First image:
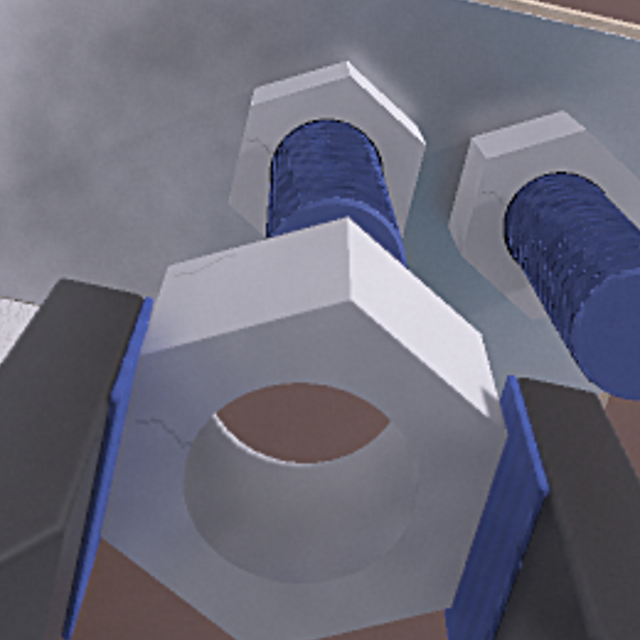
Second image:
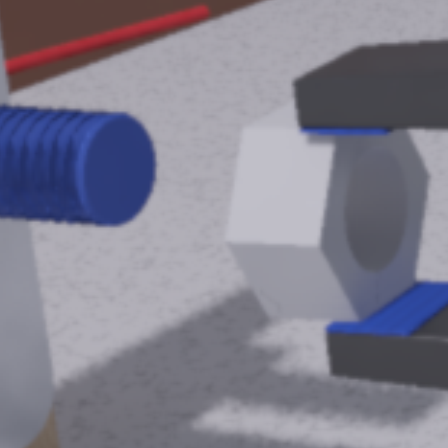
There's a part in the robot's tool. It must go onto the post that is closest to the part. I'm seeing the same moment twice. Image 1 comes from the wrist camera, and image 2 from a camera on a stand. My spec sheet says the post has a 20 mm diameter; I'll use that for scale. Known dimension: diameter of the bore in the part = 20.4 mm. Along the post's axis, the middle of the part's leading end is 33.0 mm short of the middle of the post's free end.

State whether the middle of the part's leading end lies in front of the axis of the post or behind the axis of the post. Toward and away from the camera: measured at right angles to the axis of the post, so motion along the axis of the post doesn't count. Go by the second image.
Behind
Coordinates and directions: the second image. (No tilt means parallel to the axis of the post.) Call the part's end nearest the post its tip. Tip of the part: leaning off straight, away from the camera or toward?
Toward
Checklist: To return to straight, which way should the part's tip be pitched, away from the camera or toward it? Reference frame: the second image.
The tip should be pitched 6° away from the camera.
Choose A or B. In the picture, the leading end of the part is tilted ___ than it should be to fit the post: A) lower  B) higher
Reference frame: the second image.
A
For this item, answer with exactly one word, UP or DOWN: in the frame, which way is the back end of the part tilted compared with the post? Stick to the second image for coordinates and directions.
UP
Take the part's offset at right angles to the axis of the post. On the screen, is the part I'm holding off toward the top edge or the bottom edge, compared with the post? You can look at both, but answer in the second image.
bottom
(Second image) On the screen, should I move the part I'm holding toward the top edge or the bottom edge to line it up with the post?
top
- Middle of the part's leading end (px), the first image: (304, 377)
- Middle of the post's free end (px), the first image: (334, 269)
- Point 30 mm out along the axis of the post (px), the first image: (343, 369)
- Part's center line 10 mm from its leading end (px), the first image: (302, 437)
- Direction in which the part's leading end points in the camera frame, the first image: [0.01, -0.27, 0.96]
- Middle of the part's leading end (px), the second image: (284, 205)
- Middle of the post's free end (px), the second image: (120, 170)
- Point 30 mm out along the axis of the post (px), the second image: (264, 181)
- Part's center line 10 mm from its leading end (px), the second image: (338, 207)
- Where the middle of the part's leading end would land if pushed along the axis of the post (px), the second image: (125, 192)
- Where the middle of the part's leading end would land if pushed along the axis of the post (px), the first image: (304, 265)
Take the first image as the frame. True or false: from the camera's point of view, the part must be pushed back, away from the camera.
True
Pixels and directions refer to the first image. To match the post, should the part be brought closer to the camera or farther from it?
Farther
